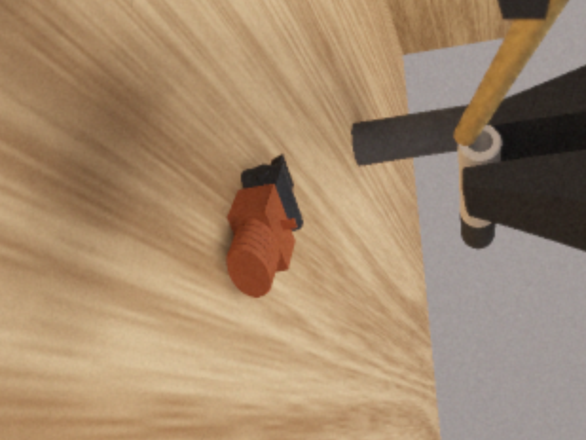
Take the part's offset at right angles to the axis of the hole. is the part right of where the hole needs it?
no
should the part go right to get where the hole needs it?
yes
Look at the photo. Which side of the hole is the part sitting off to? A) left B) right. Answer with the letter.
A
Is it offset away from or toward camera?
Toward
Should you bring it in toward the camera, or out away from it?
Out away from it
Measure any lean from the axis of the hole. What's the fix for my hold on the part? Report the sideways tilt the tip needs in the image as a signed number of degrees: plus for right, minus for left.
12°
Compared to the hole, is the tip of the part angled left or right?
Left.
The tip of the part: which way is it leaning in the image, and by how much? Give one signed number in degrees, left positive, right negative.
12°
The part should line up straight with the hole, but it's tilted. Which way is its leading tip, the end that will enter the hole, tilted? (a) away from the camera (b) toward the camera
a
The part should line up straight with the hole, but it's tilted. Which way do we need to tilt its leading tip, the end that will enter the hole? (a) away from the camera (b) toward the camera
b
